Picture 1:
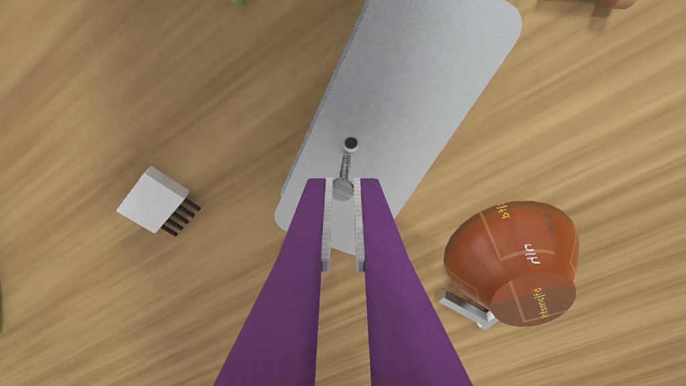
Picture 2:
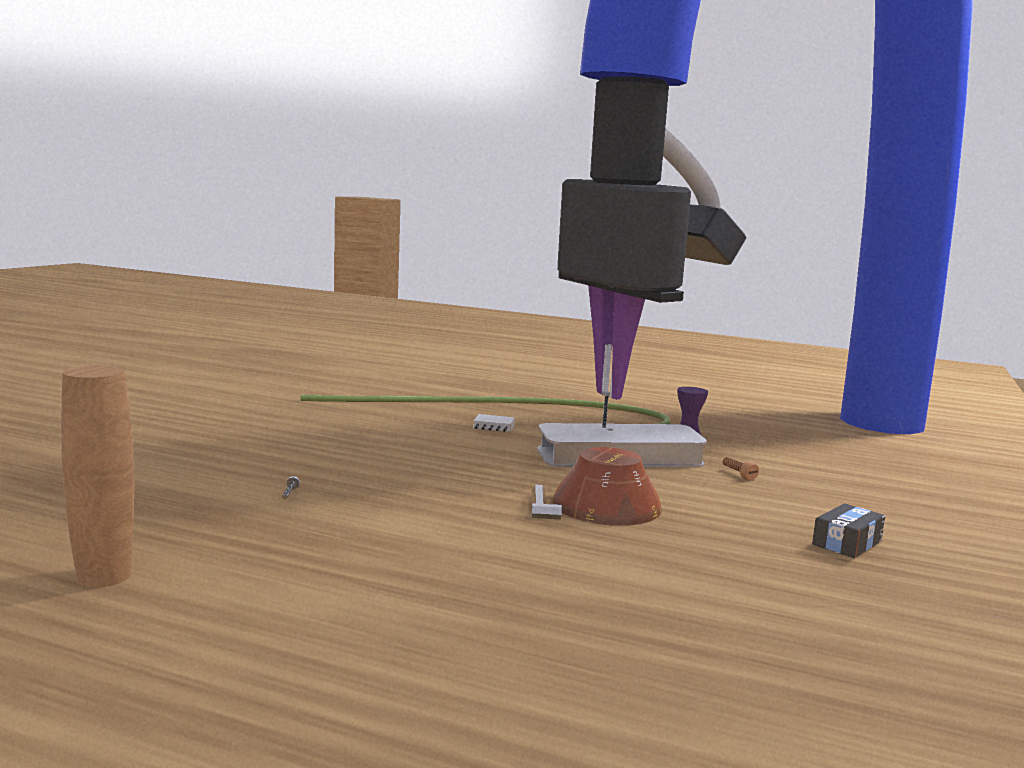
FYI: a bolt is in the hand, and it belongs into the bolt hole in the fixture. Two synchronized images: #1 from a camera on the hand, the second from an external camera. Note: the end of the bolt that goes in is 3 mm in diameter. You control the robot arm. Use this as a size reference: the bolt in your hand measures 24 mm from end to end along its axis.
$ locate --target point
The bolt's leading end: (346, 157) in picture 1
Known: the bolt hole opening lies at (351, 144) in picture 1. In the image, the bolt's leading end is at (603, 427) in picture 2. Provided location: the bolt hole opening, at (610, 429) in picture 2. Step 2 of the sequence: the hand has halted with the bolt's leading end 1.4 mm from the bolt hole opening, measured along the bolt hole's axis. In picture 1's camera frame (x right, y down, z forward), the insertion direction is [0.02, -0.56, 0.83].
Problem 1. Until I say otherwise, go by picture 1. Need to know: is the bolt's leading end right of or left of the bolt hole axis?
left
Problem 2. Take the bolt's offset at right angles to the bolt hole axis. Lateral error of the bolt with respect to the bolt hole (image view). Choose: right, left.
Left
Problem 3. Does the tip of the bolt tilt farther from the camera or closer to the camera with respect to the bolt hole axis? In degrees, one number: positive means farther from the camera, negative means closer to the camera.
+4
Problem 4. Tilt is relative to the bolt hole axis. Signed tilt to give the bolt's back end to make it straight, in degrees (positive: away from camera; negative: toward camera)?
+4°
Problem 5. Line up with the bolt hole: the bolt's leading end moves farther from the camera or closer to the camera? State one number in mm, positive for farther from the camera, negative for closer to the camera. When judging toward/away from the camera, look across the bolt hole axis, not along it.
-4.4
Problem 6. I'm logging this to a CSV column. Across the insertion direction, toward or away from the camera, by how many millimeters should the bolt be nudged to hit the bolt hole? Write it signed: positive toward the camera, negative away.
4.4
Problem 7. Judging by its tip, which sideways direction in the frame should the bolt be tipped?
Left
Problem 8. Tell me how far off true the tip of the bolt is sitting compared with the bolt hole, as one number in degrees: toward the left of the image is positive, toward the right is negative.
-3°
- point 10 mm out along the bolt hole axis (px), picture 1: (350, 158)
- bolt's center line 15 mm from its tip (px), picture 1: (343, 177)
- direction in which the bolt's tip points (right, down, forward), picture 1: [0.08, -0.50, 0.86]
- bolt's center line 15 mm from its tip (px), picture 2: (605, 405)
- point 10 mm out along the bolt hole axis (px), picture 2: (611, 414)
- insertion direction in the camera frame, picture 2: [-0.05, 0.97, 0.22]
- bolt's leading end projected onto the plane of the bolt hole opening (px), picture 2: (603, 429)
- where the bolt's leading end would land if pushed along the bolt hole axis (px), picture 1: (347, 155)
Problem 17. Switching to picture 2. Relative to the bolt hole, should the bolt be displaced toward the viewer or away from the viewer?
Away from the viewer
